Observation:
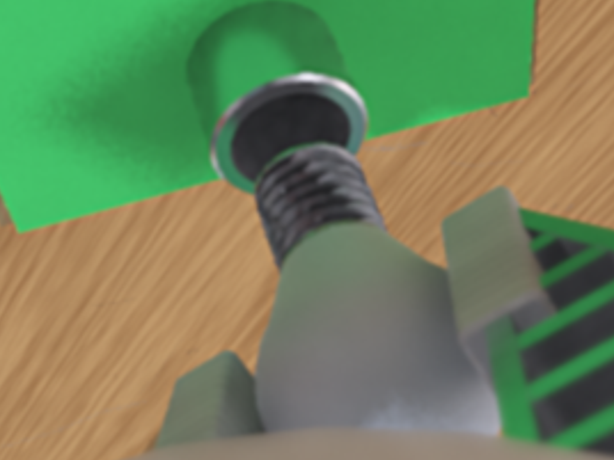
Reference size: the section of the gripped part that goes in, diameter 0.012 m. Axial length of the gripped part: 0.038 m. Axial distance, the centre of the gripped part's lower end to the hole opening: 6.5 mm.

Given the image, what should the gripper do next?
It's lined up and straight, so slide it straight in.
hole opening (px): x=291, y=141
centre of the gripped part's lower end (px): x=306, y=182
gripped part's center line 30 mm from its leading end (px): x=394, y=411
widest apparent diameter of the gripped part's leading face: 110 px
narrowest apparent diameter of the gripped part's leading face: 75 px
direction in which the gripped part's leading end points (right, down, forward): [-0.29, -0.77, 0.57]
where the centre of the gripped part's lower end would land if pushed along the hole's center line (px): x=290, y=140
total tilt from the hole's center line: 0°
